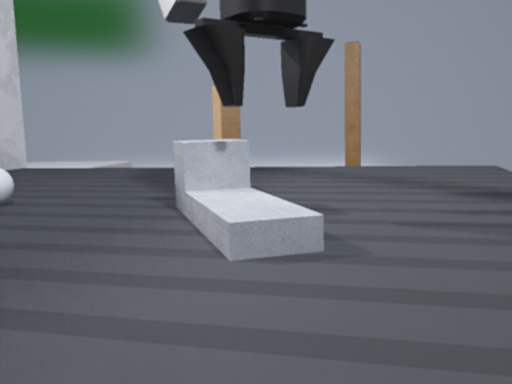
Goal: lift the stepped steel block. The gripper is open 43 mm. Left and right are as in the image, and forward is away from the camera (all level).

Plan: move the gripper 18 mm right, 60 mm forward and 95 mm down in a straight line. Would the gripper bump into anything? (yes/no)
yes
